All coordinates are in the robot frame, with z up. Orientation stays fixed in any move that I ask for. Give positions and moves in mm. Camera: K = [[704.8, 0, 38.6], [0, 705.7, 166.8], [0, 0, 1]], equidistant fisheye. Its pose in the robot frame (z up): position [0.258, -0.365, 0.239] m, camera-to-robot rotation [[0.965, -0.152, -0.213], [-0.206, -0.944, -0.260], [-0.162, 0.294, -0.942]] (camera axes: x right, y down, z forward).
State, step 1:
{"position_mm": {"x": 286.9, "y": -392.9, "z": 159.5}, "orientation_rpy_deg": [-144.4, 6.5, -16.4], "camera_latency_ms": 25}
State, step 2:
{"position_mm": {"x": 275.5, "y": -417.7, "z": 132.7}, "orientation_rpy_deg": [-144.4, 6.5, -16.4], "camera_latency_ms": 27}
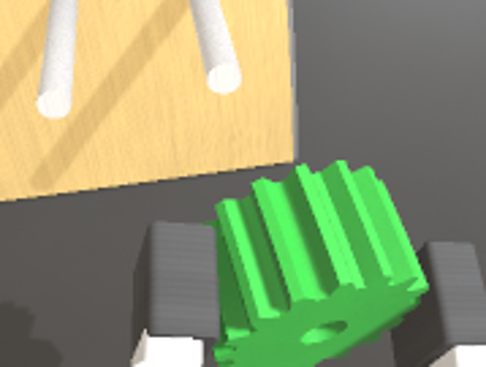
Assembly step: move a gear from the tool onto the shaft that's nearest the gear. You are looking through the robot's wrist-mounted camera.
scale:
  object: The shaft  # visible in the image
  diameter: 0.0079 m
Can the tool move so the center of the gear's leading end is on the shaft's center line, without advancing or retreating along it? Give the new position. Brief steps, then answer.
Now at {"x": 275.5, "y": -417.7, "z": 132.7}
Move by {"x": -5.0, "y": 0.7, "z": 0.3}
x: 275.5 - 5.0 = 270.5
y: -417.7 + 0.7 = -417.0
z: 132.7 + 0.3 = 133.0
Final answer: {"x": 270.5, "y": -417.0, "z": 133.0}

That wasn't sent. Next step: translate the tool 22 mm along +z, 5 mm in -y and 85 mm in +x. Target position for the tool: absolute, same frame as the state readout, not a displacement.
{"x": 360.5, "y": -422.7, "z": 154.7}
